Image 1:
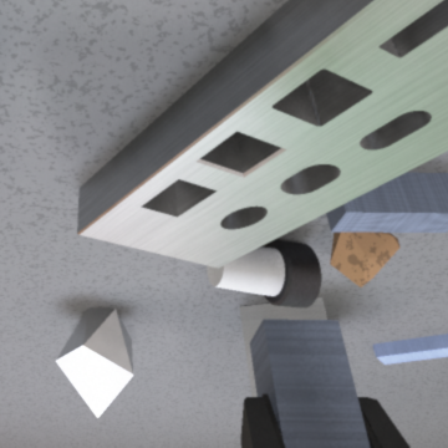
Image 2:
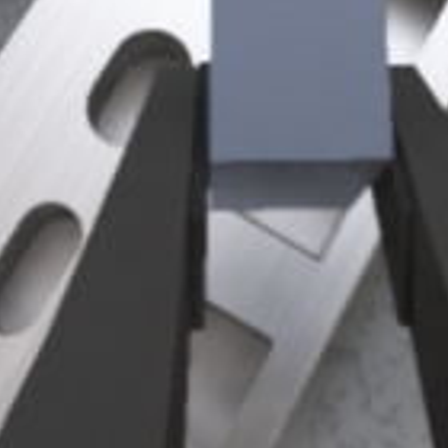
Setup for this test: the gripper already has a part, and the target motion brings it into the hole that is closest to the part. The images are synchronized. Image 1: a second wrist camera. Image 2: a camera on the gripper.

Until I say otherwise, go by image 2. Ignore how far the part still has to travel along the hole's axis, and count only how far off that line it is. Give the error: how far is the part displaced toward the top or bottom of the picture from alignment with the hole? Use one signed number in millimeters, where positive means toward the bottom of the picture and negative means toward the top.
+3.4 mm
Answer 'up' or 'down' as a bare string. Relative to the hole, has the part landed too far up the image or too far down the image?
down
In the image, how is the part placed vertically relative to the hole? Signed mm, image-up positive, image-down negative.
-3.4 mm
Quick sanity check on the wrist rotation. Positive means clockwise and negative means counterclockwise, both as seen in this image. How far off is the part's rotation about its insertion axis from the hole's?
-31°
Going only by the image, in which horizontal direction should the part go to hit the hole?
Rightward
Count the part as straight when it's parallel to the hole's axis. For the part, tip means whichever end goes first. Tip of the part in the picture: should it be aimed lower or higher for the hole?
lower
